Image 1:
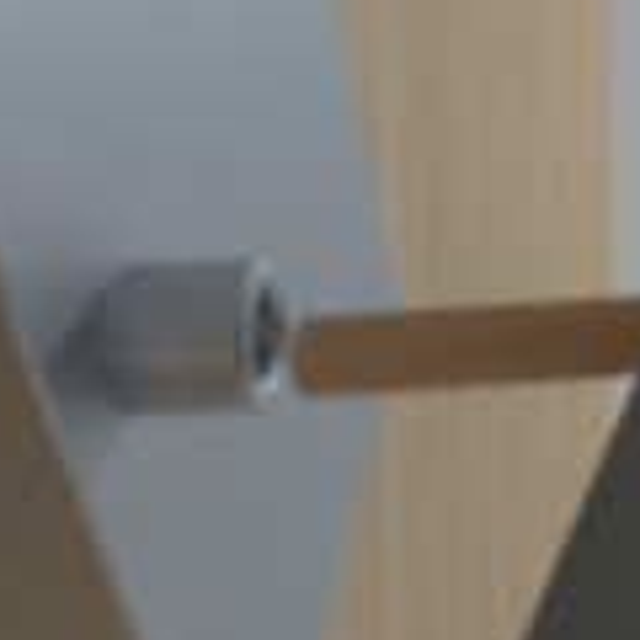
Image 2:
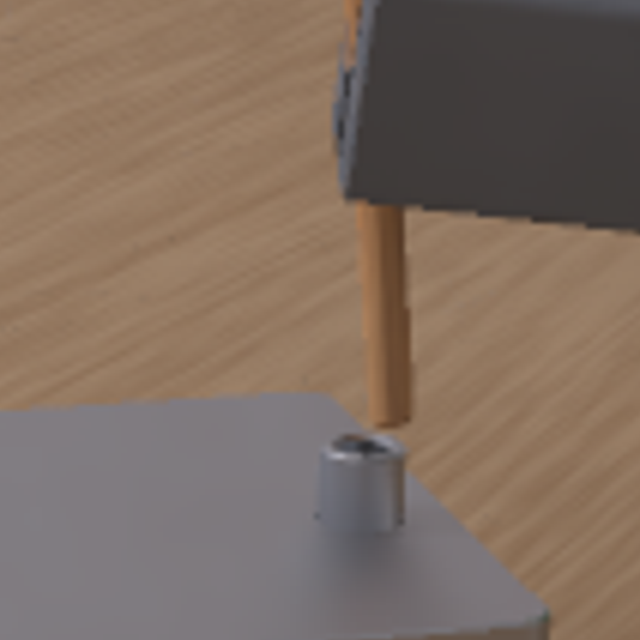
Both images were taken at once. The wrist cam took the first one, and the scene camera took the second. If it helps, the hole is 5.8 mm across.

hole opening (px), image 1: [269, 335]
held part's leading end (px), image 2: [392, 424]
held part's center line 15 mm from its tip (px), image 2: [384, 287]
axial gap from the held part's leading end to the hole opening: 2 mm
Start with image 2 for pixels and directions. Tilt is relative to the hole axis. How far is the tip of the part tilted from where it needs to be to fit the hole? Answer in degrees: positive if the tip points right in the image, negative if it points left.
+7°
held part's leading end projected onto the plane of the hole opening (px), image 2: [390, 444]
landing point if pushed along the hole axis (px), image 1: [255, 359]
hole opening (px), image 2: [363, 444]
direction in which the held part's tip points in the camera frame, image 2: [0.04, 1.00, 0.09]
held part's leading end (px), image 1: [294, 358]
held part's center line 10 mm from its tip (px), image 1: [468, 346]
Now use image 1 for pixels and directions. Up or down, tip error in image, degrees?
Down 3°
